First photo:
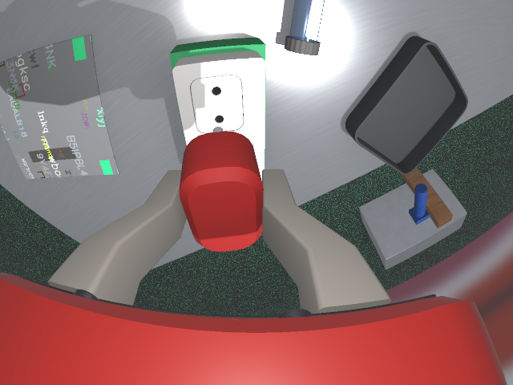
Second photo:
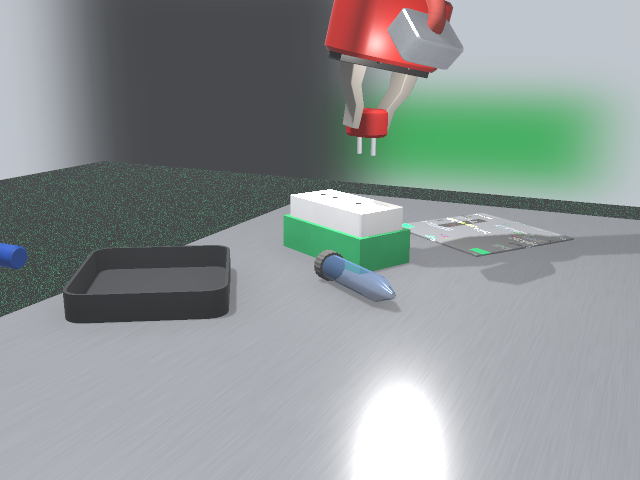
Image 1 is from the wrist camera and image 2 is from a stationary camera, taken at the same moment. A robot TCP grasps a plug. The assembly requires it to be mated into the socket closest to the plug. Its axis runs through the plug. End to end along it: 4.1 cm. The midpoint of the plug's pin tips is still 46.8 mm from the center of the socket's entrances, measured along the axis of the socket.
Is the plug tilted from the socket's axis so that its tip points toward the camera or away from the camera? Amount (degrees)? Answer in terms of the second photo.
toward, 0.4 deg

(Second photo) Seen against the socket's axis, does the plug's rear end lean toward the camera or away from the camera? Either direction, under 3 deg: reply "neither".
neither
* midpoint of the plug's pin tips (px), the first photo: (220, 148)
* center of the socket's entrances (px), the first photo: (217, 105)
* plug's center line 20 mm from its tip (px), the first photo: (222, 178)
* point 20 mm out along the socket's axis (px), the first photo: (218, 120)
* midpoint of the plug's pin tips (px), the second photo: (366, 154)
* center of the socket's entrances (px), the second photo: (365, 205)
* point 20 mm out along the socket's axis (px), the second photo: (365, 183)
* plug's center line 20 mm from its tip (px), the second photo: (366, 132)
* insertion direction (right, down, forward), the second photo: [0.00, 0.97, 0.26]
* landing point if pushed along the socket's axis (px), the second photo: (365, 205)
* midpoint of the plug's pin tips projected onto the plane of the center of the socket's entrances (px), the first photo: (218, 105)

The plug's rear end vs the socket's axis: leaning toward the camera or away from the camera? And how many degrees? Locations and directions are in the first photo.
away, 0.5 deg

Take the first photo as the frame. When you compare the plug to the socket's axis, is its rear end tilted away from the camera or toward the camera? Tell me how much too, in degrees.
away, 0.5 deg
